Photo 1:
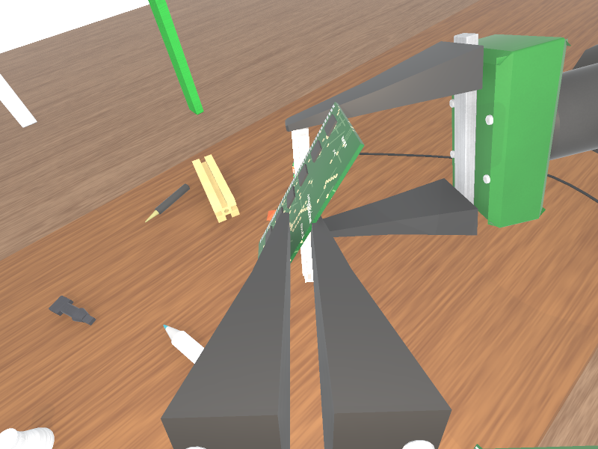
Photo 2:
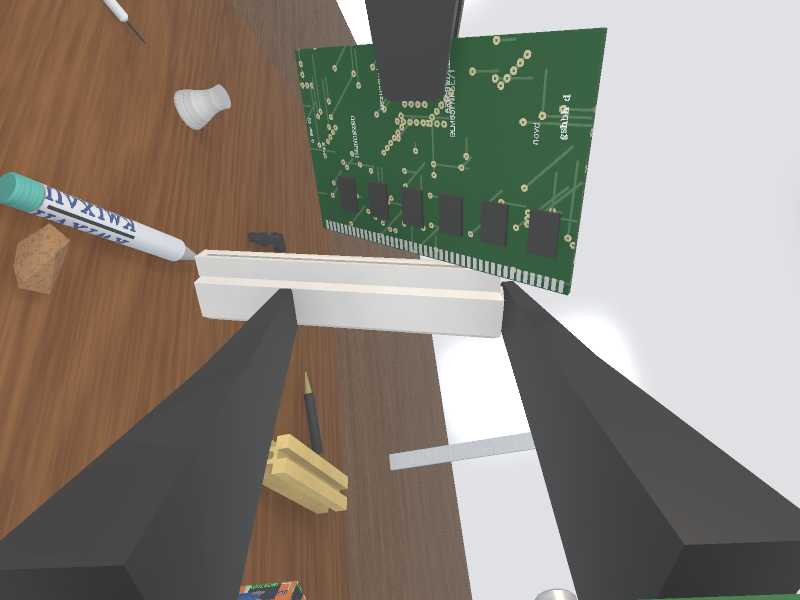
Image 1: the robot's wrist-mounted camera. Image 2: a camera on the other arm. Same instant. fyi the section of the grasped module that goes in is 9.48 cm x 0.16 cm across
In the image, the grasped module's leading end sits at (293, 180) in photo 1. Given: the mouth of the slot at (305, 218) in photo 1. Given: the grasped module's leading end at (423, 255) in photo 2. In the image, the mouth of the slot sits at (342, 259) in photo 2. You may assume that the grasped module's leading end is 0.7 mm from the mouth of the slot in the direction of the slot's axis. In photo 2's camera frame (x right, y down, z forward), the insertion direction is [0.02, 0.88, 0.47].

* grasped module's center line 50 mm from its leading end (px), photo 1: (299, 230)
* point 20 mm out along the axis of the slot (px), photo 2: (337, 198)
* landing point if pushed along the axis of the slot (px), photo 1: (293, 180)

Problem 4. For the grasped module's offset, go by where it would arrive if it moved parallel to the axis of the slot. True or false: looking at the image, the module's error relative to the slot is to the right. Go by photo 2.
True

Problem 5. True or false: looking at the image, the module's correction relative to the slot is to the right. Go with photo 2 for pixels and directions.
False

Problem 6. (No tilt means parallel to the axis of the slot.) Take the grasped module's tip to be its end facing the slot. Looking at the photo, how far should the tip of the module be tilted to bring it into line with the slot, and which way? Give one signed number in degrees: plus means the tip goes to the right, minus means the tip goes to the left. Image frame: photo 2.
-3°

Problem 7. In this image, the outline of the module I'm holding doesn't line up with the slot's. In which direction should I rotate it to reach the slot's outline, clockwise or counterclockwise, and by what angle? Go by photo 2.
Counterclockwise, 31°.
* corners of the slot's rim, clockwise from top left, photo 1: (298, 143), (303, 143), (311, 277), (307, 278)
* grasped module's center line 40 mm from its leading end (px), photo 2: (418, 123)

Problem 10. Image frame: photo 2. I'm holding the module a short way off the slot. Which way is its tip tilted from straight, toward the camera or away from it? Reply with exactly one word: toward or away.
away
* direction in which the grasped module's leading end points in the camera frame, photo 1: [-0.06, -0.55, 0.83]
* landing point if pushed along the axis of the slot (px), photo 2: (423, 257)

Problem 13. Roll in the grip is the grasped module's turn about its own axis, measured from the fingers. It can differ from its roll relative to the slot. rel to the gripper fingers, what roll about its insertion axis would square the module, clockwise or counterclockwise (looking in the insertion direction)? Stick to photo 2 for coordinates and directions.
counterclockwise

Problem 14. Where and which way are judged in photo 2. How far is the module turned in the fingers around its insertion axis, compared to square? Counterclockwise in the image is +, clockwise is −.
-29°
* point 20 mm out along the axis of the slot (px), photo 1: (306, 236)

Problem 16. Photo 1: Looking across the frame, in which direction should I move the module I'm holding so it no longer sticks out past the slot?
To the right.
